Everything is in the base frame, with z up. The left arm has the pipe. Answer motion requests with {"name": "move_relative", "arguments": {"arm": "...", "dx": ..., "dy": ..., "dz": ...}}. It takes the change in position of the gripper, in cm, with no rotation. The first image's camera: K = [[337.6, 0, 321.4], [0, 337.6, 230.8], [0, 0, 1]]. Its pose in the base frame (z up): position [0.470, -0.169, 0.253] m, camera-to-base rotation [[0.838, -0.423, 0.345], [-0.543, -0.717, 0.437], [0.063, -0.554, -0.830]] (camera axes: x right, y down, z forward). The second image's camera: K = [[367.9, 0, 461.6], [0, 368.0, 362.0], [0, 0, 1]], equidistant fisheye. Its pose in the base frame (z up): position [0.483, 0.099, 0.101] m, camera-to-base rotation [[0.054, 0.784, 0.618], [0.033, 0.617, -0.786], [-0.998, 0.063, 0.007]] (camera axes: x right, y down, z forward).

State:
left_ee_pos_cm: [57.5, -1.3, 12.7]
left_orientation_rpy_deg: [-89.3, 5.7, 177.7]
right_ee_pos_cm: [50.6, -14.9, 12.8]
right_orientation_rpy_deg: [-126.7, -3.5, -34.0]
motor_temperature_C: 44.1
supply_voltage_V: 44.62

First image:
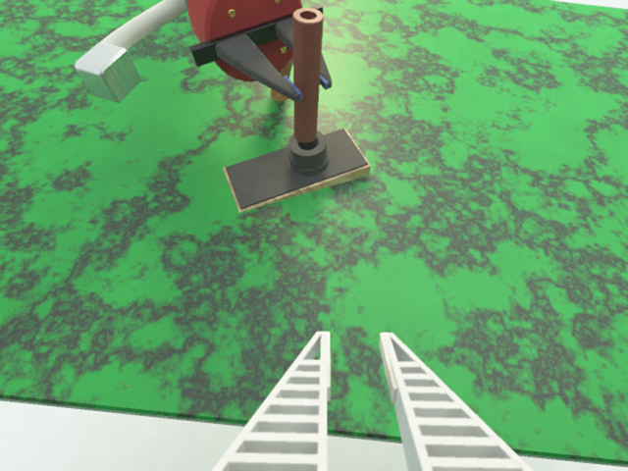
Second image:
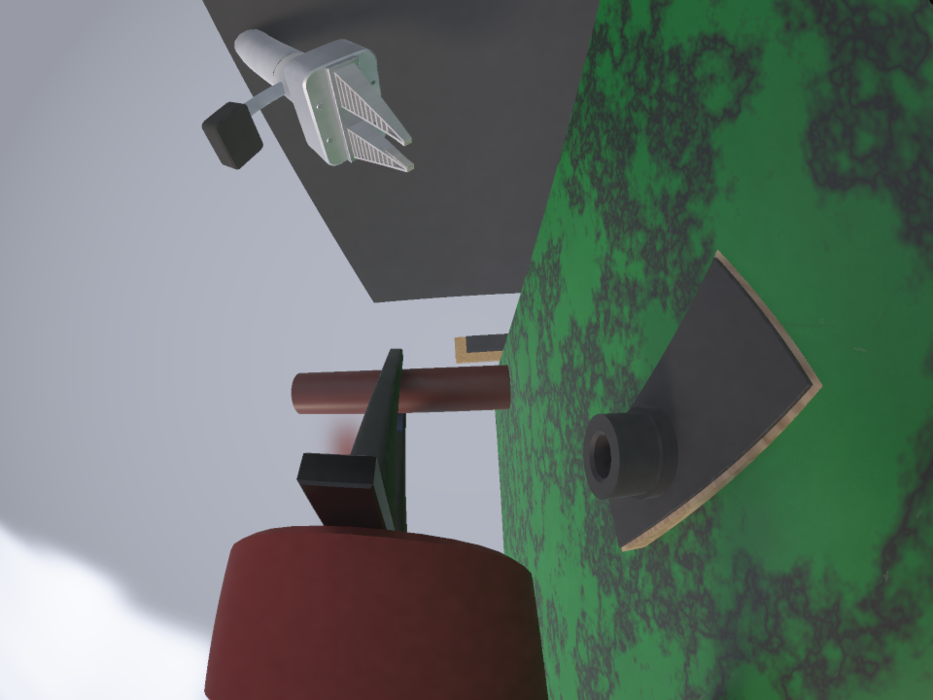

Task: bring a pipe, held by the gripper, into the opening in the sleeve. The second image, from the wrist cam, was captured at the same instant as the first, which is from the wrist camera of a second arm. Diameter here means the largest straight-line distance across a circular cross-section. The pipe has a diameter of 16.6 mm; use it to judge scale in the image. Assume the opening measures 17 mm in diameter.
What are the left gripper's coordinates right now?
[57.5, -1.3, 12.7]
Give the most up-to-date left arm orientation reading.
[-89.3, 5.7, 177.7]
